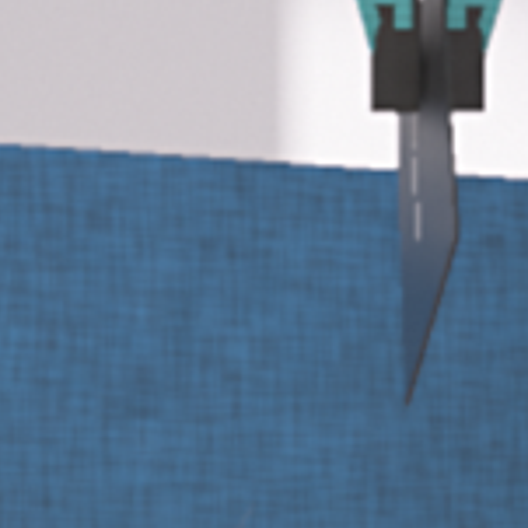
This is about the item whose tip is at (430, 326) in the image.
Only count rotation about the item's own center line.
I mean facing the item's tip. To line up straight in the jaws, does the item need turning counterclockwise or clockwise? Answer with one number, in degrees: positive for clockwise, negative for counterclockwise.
-8
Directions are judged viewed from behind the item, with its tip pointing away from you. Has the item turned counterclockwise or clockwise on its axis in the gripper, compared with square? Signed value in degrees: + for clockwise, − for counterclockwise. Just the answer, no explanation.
-8
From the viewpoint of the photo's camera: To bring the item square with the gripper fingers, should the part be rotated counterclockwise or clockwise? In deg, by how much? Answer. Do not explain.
counterclockwise, 8 degrees
